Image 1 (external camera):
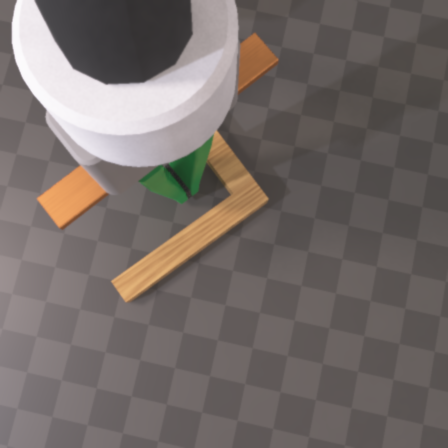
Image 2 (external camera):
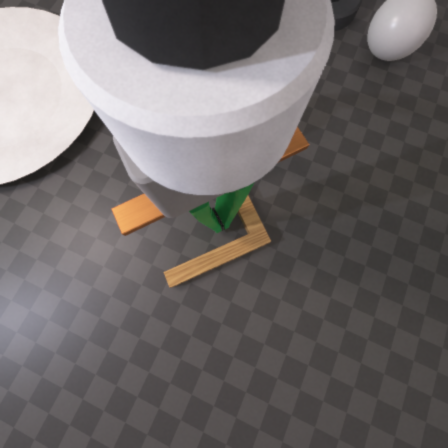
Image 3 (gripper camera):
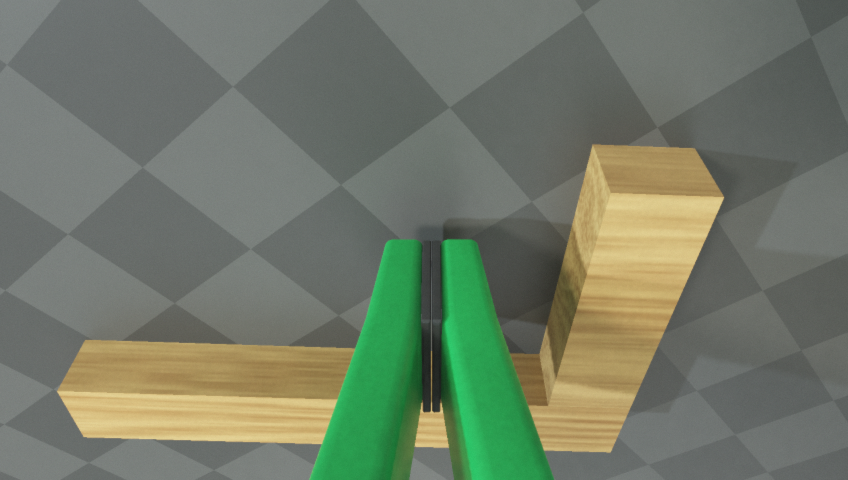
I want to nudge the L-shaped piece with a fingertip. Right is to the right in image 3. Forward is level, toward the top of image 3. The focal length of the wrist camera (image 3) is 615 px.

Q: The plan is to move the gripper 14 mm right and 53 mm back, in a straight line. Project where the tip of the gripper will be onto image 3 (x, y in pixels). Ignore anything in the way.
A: (490, 449)

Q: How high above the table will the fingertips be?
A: 8 mm

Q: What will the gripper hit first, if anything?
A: The L-shaped piece

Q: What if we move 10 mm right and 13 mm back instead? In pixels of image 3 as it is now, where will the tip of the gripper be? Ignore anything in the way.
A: (481, 337)

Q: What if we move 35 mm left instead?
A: (230, 287)
